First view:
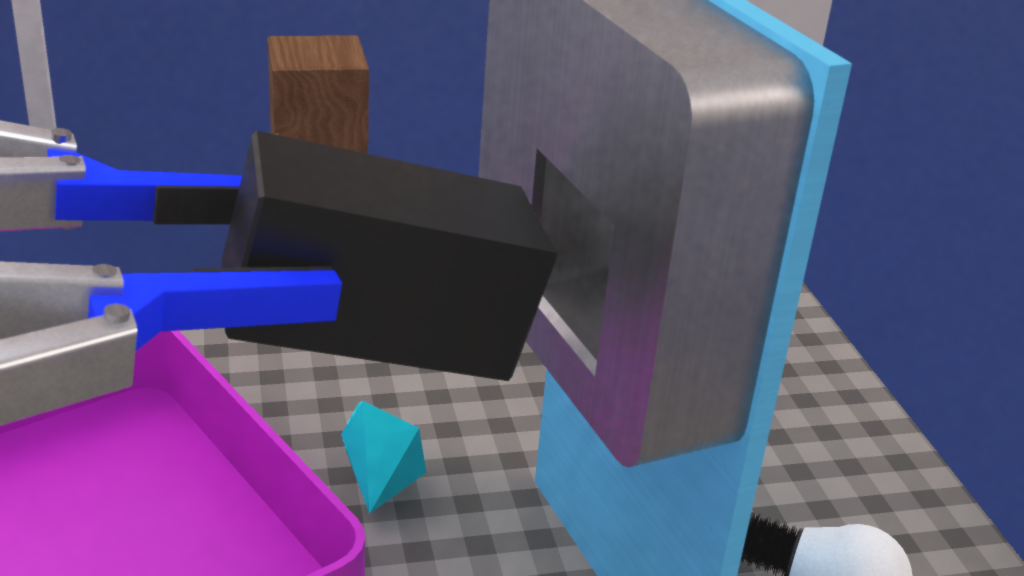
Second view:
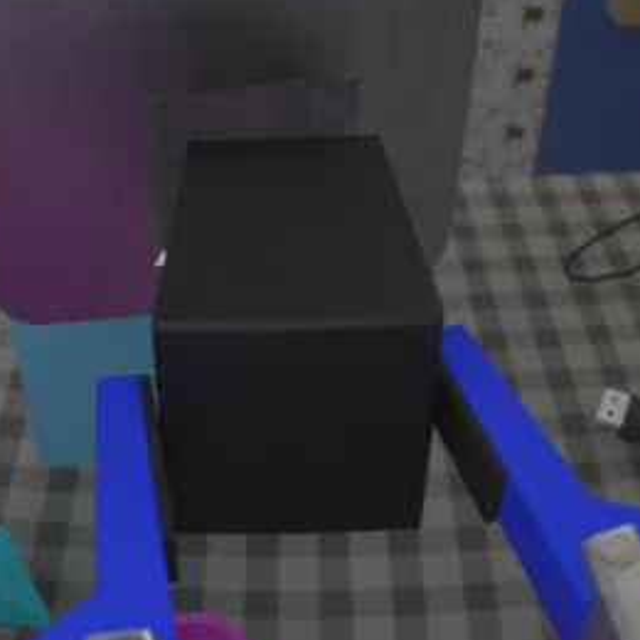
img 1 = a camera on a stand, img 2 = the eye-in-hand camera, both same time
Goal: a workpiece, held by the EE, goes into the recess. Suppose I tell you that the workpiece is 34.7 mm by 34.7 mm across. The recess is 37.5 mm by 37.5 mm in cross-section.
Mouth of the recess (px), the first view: (565, 260)
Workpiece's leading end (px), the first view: (518, 282)
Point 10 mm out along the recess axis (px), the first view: (528, 266)
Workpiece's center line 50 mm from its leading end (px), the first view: (313, 244)
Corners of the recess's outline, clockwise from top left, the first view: (539, 158), (609, 229), (591, 365), (527, 287)
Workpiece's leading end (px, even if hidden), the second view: (285, 223)
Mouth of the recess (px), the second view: (254, 174)
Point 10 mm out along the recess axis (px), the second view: (265, 205)
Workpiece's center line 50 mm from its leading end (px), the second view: (293, 368)
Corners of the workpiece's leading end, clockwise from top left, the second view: (194, 143), (373, 138), (369, 296), (201, 300)
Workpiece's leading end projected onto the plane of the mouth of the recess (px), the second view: (269, 180)
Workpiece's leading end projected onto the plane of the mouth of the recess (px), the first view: (570, 273)
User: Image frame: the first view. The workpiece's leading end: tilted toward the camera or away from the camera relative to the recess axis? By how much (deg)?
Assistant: Toward, 1°
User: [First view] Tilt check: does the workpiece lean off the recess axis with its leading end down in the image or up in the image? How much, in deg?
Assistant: Down, 19°
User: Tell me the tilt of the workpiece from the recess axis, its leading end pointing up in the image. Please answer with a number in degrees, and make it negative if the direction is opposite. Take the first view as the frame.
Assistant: -19
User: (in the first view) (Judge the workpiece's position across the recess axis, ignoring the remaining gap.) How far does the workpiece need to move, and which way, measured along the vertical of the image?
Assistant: 3 mm toward the top
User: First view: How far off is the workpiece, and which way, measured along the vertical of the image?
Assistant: 3 mm toward the bottom
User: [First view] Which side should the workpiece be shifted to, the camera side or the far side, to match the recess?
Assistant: The far side, 2 mm.
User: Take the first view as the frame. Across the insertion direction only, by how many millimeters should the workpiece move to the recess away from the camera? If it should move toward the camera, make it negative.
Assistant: +2 mm
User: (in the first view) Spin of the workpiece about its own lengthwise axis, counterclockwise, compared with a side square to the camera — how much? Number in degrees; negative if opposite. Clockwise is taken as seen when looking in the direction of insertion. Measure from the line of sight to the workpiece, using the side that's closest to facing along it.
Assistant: -26
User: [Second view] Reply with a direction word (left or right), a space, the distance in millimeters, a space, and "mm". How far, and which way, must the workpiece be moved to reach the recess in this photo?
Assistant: left 2 mm
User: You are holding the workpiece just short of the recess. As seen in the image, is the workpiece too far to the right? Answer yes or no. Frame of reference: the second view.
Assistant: Yes
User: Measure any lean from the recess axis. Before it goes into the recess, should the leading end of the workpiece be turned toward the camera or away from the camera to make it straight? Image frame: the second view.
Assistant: toward
